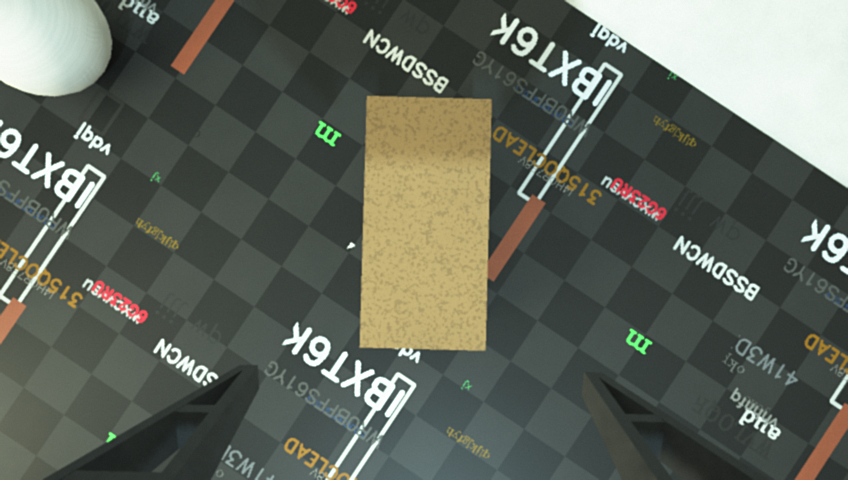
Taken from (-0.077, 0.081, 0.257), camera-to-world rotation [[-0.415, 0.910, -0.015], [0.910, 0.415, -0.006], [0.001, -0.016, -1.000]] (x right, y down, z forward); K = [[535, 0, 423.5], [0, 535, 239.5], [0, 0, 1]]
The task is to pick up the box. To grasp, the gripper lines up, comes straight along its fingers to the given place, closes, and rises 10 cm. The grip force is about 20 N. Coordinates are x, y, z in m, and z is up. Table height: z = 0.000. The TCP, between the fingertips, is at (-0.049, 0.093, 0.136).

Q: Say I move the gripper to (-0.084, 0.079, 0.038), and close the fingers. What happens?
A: It's held firmly, and lifts cleanly.
